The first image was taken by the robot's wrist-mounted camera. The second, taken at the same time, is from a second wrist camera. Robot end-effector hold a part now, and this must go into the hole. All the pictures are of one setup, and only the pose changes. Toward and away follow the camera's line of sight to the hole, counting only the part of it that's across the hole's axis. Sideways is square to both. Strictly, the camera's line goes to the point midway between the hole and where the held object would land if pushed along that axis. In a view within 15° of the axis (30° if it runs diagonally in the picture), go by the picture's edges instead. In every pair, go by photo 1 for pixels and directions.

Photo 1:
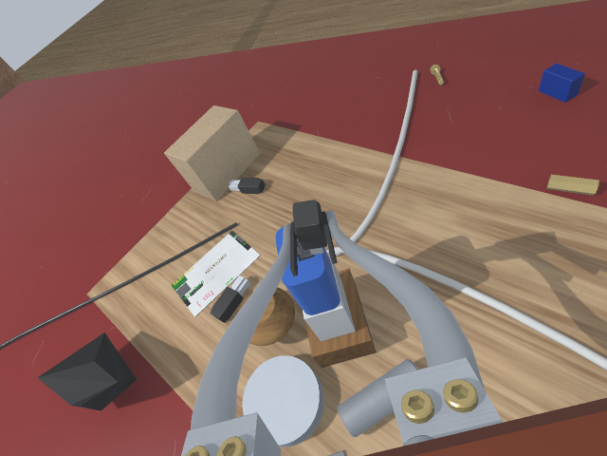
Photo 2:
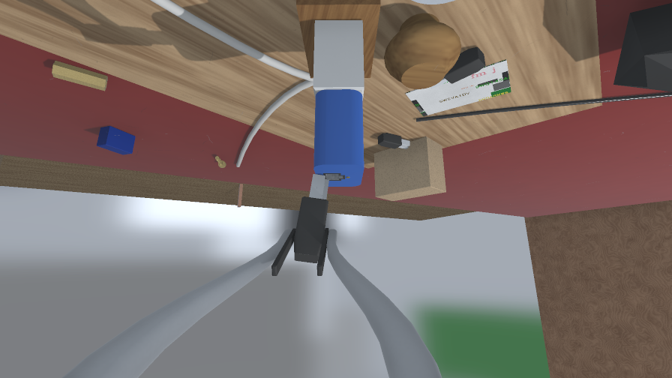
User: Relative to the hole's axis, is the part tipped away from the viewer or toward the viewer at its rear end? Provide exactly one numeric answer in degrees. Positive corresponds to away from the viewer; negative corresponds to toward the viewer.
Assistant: -18
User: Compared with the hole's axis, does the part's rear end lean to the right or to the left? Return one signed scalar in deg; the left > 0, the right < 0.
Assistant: -2
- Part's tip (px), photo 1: [316, 244]
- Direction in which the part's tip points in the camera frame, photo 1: [0.15, 0.36, 0.92]

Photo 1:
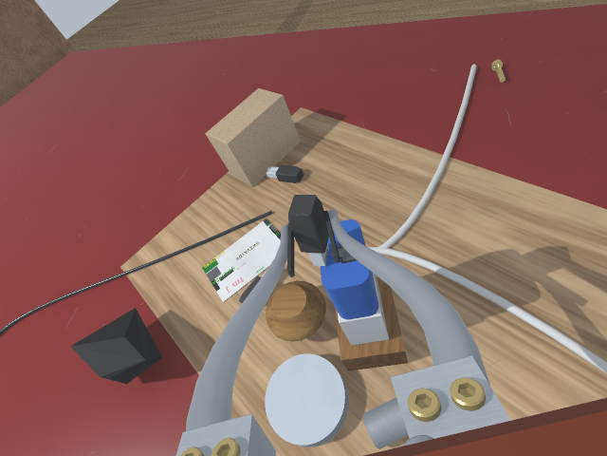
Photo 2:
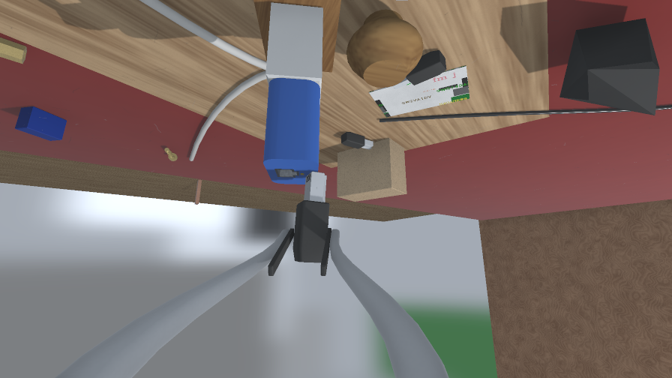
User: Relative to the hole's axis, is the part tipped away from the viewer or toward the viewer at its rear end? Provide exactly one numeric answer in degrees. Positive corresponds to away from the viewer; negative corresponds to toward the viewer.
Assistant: 1
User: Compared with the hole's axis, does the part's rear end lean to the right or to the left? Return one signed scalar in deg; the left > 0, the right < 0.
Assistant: -3
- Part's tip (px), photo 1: [321, 257]
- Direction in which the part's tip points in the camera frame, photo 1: [0.24, 0.61, 0.75]

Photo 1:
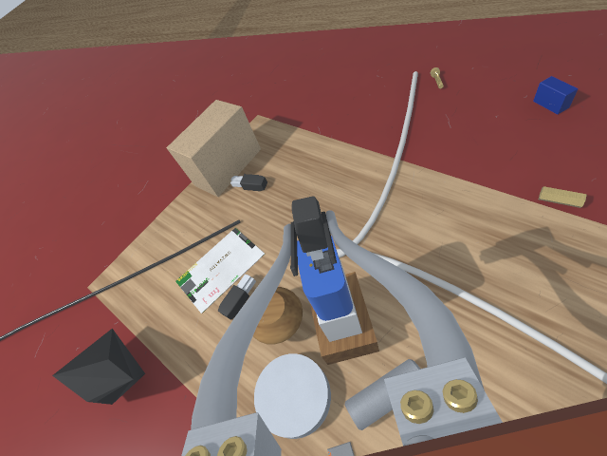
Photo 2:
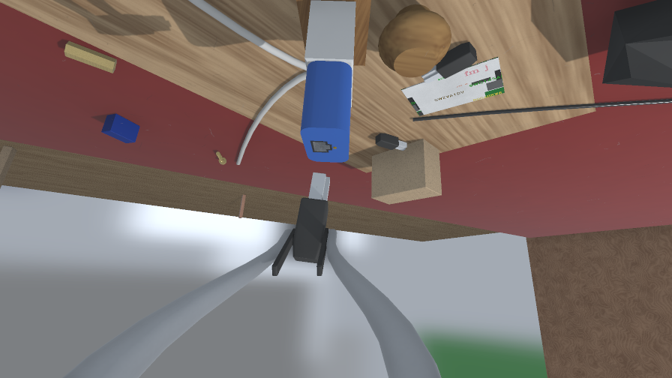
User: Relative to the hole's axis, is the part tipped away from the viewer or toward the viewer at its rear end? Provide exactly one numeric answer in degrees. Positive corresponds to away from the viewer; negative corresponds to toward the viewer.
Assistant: -6
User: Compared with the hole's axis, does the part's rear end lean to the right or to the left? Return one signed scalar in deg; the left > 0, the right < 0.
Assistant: -4
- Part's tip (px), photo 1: [316, 250]
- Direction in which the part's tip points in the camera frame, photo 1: [0.15, 0.48, 0.86]

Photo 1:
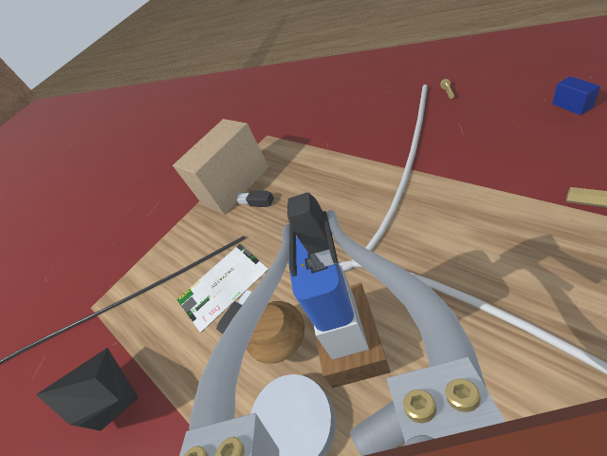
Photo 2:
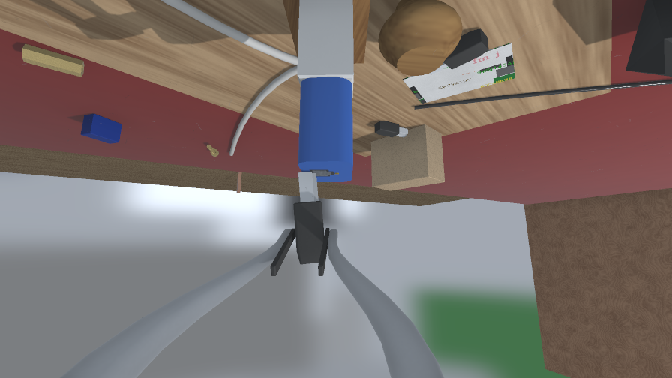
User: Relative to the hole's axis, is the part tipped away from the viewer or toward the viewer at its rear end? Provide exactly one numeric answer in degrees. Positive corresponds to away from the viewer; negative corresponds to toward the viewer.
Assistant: 2
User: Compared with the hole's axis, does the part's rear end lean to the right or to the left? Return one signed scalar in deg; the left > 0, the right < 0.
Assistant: 5
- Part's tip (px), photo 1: [330, 256]
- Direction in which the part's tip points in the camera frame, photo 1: [0.39, 0.60, 0.70]
